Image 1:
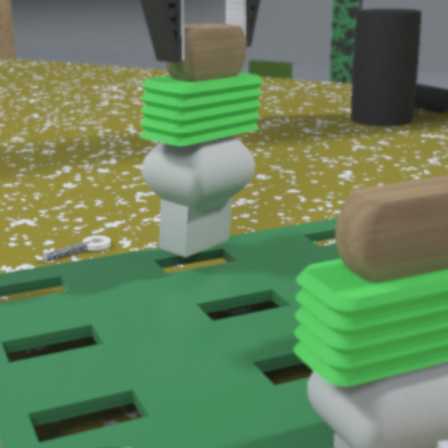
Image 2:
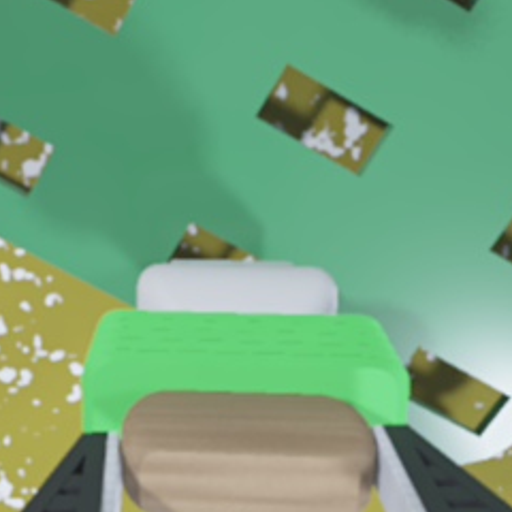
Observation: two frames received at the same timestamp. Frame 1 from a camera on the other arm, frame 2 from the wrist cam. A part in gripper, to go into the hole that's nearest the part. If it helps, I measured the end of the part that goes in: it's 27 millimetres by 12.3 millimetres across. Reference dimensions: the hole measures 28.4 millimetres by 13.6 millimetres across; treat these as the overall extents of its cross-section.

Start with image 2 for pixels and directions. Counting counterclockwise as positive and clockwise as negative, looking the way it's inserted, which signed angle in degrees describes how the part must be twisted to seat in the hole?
-30°

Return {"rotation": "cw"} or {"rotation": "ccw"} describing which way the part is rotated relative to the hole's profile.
{"rotation": "ccw"}

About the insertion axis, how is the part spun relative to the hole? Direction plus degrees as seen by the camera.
CCW 30°

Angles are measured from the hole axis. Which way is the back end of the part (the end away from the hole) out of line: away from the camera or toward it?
Toward it

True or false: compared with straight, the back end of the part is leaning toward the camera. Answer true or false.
true

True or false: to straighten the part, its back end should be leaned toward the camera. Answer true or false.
false

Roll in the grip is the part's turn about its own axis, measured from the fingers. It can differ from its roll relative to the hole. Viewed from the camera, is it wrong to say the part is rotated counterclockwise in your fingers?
Yes

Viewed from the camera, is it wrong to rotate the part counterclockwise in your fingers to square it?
No

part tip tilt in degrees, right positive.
3

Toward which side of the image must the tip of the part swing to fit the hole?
Left

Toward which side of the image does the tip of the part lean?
Right
